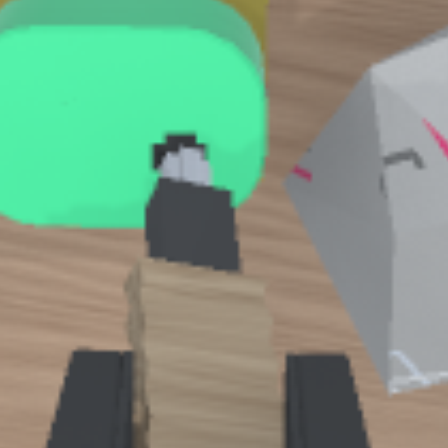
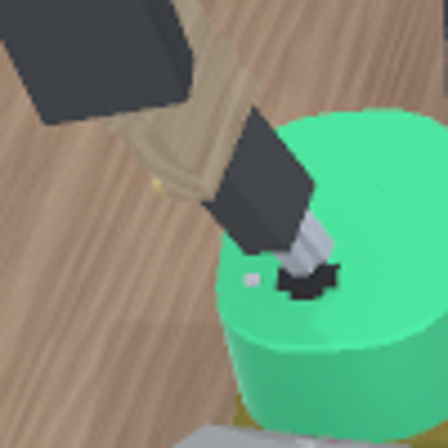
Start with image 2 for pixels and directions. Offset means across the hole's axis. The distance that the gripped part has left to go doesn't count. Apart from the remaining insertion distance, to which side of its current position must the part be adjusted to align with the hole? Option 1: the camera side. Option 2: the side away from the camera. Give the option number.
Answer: 2
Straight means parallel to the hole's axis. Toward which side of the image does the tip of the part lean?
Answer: Right
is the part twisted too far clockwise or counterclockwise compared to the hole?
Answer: clockwise
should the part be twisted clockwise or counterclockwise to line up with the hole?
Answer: counterclockwise
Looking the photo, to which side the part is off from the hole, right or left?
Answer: Right
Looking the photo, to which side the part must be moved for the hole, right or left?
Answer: Left
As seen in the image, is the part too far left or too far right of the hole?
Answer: Too far right
